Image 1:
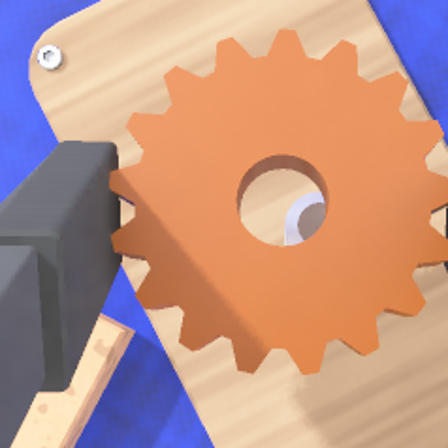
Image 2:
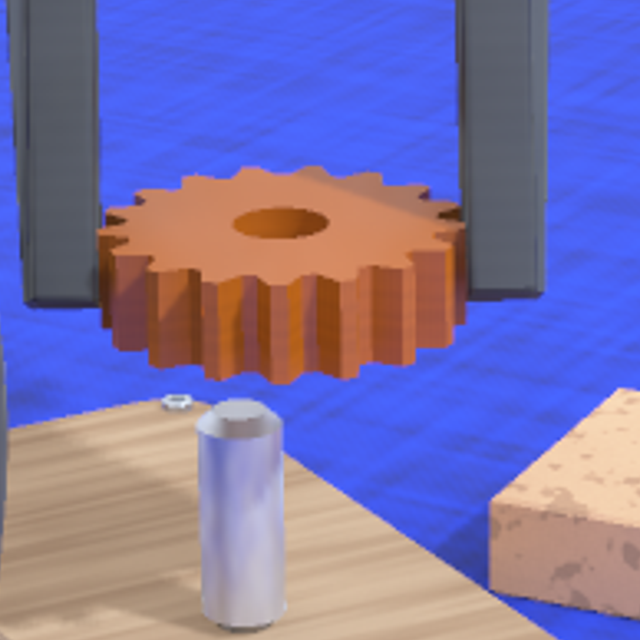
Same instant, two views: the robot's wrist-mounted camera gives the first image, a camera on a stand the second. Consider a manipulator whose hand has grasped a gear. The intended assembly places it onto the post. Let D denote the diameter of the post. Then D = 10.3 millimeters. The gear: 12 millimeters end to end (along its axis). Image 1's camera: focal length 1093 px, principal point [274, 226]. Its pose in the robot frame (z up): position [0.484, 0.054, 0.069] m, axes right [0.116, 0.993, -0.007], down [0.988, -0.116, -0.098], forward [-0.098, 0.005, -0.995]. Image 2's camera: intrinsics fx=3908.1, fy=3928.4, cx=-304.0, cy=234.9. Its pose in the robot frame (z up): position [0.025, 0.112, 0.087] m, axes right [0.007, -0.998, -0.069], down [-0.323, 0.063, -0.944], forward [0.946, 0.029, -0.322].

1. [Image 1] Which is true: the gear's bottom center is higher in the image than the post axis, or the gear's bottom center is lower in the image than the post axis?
higher
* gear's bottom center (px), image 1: [282, 211]
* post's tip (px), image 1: [320, 224]
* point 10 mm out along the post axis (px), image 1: [322, 217]
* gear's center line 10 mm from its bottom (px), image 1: [282, 202]
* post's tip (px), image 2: [239, 409]
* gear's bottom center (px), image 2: [282, 318]
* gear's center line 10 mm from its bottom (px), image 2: [280, 239]
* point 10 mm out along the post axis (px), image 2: [237, 331]
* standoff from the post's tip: 11.9 mm
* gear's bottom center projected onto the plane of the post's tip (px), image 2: [284, 410]
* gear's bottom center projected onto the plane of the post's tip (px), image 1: [282, 220]
